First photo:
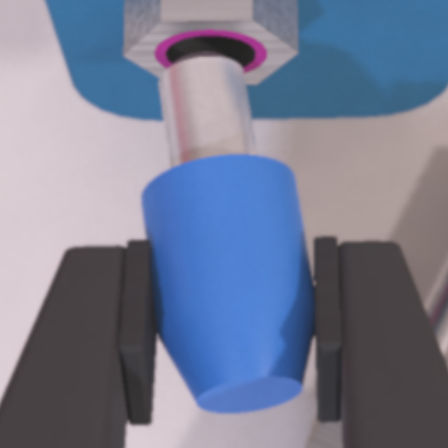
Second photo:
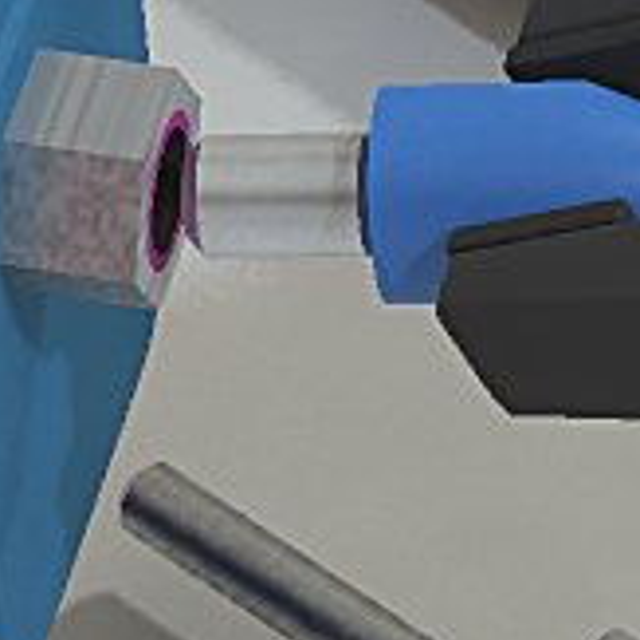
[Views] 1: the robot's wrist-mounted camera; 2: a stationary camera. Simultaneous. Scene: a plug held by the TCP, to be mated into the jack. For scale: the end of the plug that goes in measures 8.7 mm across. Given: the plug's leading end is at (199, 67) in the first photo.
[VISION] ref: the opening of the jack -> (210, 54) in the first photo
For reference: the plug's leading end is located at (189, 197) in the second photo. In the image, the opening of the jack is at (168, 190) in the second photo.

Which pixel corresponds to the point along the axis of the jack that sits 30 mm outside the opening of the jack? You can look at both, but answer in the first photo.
(210, 337)

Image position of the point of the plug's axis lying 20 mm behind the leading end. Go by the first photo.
(226, 246)

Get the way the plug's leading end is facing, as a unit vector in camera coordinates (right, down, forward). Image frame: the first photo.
[-0.15, -0.90, 0.41]

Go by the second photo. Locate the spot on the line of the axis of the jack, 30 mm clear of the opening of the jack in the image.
(582, 253)

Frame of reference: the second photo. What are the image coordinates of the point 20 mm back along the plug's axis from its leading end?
(470, 193)

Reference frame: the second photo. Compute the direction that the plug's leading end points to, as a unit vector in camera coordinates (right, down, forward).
[-0.99, 0.01, 0.10]

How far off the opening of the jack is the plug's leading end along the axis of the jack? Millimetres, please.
2 mm

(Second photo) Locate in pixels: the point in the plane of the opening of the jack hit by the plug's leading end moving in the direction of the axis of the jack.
(163, 193)

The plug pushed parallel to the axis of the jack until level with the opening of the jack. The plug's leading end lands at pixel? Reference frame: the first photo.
(199, 50)

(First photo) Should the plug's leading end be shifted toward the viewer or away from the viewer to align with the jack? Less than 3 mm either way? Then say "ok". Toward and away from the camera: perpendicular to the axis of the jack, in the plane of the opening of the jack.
ok

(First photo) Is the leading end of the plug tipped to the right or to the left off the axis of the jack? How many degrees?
Left, 8°

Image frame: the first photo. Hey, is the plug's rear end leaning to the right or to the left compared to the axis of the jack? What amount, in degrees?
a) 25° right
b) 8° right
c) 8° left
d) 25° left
b

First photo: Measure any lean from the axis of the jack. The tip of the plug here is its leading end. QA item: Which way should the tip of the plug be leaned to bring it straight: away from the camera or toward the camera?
The tip should be leaned 5° toward the camera.

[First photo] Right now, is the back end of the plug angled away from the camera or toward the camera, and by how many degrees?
Toward the camera, 5 degrees
